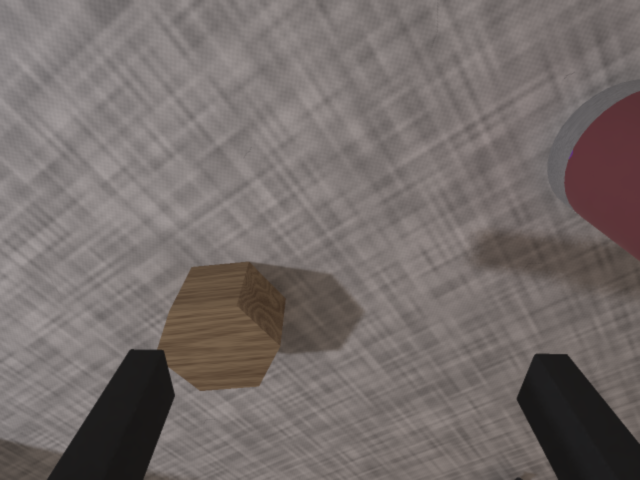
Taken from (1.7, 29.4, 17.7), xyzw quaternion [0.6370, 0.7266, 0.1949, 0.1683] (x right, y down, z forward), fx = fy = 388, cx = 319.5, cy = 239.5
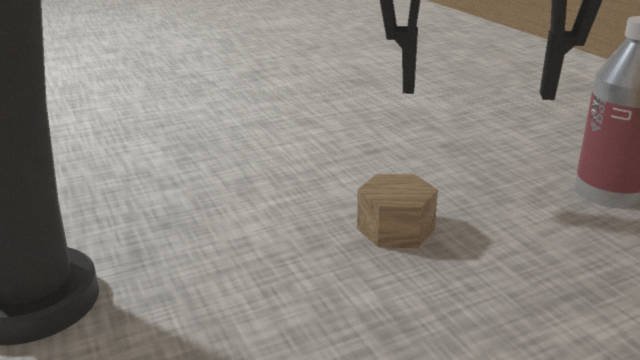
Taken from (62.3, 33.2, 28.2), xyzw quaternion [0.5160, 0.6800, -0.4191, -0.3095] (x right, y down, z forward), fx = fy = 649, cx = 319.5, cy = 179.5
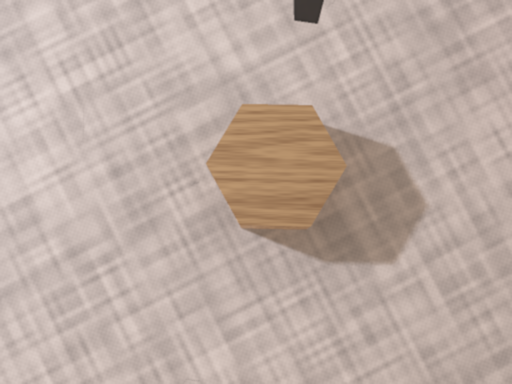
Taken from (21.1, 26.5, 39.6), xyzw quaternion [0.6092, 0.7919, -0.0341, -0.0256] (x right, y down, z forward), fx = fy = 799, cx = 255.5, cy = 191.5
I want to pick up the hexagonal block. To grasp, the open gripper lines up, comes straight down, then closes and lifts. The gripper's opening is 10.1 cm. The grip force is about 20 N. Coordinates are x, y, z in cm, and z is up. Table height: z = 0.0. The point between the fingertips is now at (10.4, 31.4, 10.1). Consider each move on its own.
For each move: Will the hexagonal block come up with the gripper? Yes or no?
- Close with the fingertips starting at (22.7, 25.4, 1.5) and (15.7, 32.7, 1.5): No
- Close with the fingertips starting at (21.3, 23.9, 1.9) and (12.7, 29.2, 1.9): Yes
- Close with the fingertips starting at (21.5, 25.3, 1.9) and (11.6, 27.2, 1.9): Yes
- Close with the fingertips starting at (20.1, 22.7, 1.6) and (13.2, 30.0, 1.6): Yes
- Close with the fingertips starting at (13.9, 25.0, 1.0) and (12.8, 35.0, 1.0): No
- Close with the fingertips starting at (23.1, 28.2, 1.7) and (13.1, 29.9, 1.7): No
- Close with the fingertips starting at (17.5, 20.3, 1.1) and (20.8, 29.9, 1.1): No
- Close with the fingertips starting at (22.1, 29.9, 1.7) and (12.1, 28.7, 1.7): No
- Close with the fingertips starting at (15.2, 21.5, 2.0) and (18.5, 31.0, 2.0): Yes
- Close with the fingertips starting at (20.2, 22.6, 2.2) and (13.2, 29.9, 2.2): Yes
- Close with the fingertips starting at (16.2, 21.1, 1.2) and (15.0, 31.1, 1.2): Yes
